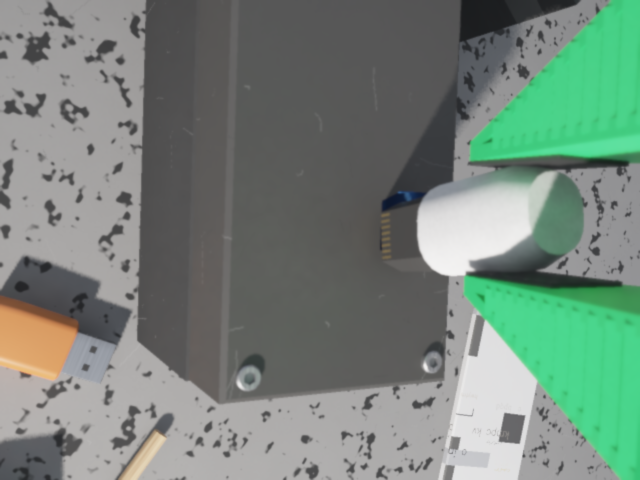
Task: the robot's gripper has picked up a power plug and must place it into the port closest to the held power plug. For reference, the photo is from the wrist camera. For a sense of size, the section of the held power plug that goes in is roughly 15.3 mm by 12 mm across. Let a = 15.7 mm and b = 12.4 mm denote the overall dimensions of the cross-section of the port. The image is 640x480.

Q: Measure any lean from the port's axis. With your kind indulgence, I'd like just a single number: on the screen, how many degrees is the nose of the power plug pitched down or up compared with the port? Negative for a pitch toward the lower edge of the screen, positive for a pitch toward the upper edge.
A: -7°

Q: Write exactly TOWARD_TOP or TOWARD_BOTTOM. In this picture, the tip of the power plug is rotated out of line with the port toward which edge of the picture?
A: TOWARD_BOTTOM

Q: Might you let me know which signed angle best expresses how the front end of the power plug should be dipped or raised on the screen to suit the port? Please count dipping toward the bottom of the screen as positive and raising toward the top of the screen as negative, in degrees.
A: -7°

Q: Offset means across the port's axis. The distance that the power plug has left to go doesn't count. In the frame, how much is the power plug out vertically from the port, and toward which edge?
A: 2.6 mm, toward the bottom edge

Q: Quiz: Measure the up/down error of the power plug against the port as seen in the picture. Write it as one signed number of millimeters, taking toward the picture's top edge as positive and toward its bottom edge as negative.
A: -2.6 mm

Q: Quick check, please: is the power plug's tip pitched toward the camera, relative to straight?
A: No

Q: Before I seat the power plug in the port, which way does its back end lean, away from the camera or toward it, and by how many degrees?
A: Toward the camera, by 4 degrees.

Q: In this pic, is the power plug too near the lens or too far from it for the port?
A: Too near

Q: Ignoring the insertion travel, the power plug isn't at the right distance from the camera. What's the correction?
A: Move it farther from the camera.
